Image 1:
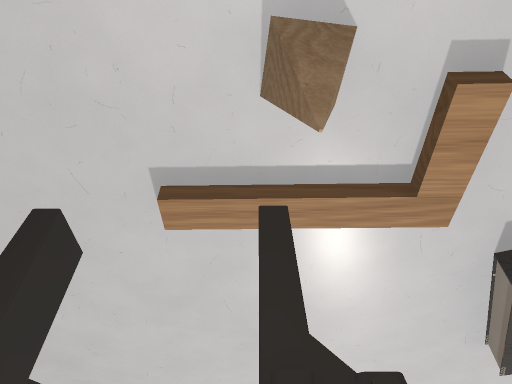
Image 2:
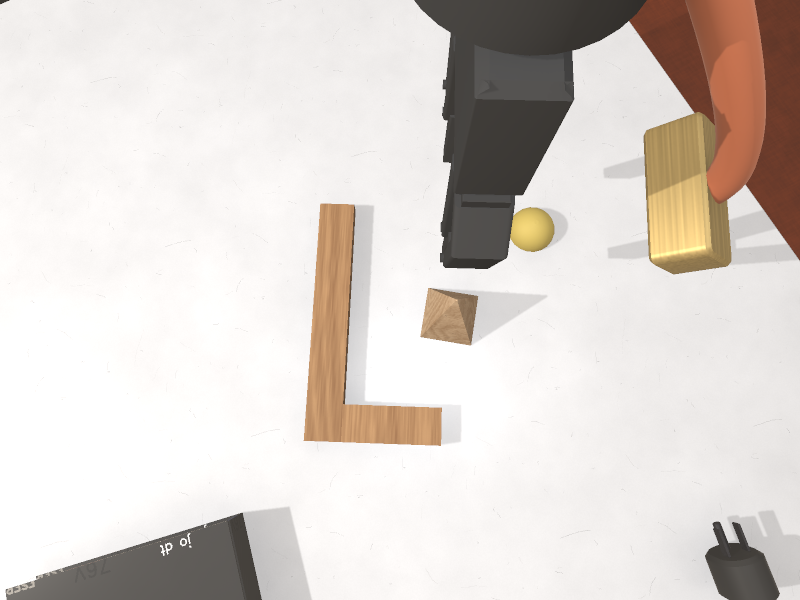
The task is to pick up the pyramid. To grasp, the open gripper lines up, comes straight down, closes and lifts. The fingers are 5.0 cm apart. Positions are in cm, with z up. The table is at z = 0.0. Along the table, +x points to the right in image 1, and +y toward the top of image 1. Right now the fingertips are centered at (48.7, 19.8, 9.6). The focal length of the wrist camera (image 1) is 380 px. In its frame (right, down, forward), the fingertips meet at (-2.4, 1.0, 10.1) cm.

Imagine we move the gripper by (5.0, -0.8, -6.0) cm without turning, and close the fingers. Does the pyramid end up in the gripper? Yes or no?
Yes
